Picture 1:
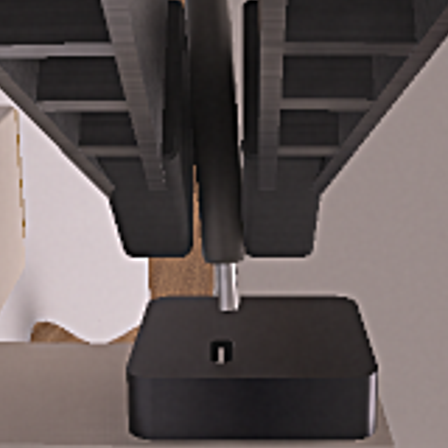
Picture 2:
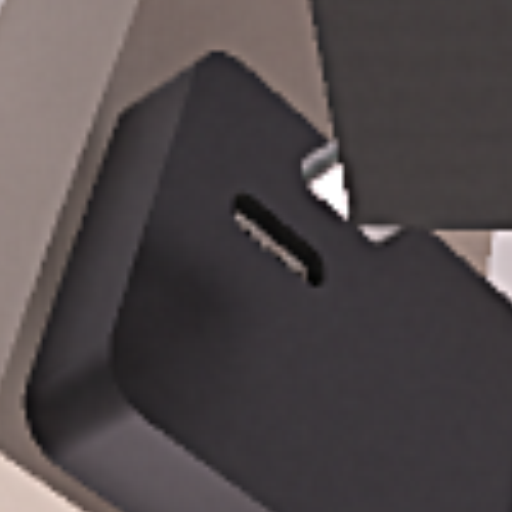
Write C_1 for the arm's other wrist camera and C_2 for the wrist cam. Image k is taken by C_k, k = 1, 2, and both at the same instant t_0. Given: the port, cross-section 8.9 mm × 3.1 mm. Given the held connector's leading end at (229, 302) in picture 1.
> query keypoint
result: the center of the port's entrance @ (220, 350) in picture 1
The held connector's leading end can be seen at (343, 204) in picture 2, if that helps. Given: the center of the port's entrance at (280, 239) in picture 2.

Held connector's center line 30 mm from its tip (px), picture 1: (212, 68)
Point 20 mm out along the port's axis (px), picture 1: (219, 200)
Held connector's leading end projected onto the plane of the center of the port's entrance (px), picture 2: (270, 246)
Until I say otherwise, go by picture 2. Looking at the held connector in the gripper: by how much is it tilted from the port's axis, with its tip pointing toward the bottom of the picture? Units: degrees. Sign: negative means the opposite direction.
3
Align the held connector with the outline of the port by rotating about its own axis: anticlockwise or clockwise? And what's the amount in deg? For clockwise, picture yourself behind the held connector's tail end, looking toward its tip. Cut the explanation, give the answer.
0°
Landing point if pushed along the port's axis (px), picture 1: (229, 352)
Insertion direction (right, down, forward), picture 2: [-0.81, 0.41, 0.42]
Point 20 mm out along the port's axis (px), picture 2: (507, 109)
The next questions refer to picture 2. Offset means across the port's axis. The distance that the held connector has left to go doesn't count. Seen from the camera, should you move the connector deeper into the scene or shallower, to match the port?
Deeper
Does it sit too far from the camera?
No.
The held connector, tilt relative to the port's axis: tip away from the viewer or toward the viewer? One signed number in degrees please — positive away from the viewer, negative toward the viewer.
-3
